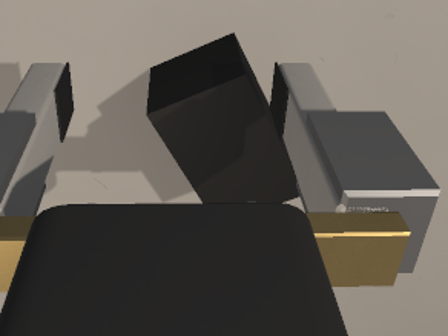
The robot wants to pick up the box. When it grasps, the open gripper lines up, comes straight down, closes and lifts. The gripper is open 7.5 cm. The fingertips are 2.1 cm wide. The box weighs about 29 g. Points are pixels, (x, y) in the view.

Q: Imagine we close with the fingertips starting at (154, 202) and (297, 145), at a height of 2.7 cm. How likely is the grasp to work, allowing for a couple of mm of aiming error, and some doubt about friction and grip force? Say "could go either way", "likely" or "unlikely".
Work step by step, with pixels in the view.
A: Way in: clear.
The fingers overlap it by 0.8 cm from their tips.
Width at the pads: 4.5 cm
Once gripped, the pads press on it head-on.
Weight: about 29 g
Center of mass: (225, 129), 1.7 cm horizontally from the middle of where it's gripped
The pads can hold that.
Answer: likely
